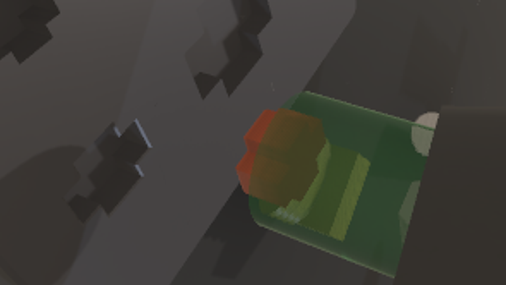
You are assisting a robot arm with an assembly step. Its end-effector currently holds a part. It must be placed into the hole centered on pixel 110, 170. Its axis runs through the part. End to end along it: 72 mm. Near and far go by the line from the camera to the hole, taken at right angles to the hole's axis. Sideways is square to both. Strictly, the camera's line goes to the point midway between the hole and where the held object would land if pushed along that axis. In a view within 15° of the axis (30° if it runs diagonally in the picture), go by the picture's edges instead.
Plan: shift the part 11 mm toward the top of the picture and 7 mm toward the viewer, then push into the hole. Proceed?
Not yet. That move goes the wrong way. Roll the part 2 degrees anticlockwise, as seen from its back end. Move the part 11 mm toward the bottom of the picture and 7 mm toward the viewer. Then guide it straight in.
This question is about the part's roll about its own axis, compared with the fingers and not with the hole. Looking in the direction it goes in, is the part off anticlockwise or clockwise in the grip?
anticlockwise
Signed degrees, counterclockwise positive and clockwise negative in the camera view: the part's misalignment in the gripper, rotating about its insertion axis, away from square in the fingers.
10°
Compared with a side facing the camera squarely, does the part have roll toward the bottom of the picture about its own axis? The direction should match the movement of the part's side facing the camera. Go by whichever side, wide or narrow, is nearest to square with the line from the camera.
No
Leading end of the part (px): x=261, y=147
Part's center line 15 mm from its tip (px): x=338, y=173
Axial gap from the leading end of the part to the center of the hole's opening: 20 mm
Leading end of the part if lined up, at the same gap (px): x=210, y=210
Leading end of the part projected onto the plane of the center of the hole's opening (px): x=169, y=116
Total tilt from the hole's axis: 0 degrees
